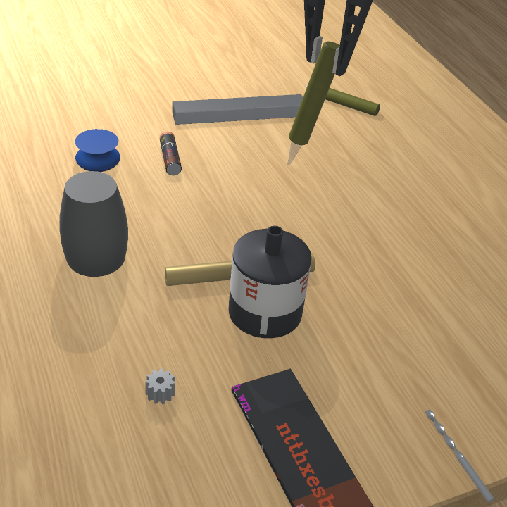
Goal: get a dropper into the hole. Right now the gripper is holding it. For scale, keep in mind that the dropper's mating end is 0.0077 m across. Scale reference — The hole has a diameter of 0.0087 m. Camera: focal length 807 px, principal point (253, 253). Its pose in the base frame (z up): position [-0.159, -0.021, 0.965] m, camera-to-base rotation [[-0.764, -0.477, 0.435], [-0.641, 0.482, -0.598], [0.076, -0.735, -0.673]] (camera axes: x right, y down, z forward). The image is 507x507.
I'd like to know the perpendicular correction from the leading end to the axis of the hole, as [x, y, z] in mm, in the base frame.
[6.7, -4.3, 0.0]
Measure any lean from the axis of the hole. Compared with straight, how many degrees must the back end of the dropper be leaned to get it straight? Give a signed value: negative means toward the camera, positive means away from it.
-8°
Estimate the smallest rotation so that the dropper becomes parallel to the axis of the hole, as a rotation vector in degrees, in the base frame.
[-13, 6, 0]
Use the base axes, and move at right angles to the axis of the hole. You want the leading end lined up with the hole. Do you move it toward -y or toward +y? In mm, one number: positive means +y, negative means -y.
-4.3
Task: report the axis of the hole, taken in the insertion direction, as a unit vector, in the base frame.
[0.00, 0.00, -1.00]
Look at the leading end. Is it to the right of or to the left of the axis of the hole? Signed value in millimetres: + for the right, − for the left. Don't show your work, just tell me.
3.1
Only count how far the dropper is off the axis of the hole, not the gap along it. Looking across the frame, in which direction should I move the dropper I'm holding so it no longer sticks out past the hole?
To the left.
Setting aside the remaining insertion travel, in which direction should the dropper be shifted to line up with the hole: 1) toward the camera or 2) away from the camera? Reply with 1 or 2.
2
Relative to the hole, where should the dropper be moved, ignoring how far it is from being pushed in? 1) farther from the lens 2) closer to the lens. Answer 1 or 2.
1
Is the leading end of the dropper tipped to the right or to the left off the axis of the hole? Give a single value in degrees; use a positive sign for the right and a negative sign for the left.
-12
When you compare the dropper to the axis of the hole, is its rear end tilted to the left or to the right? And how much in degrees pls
Right, 12°
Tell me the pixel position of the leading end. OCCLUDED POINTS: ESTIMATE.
(288, 164)
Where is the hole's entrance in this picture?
(275, 230)
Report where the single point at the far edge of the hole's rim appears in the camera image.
(275, 226)
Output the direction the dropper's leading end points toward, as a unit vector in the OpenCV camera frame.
[-0.30, 0.77, 0.56]
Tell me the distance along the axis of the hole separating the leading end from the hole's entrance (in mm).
61.9 mm
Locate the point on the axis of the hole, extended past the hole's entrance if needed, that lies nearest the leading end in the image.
(284, 157)
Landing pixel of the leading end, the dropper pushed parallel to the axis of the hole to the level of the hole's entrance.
(279, 238)
